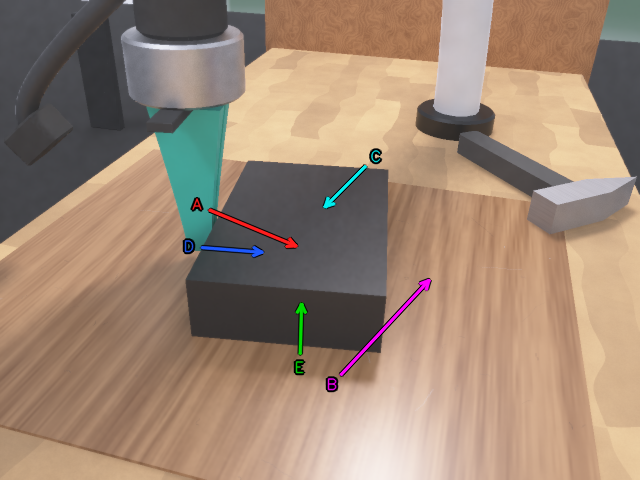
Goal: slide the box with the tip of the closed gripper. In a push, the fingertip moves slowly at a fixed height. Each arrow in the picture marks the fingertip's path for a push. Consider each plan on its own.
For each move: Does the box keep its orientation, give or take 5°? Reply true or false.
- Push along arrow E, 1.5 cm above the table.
true
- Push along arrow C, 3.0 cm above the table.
true
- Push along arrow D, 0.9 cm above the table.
true
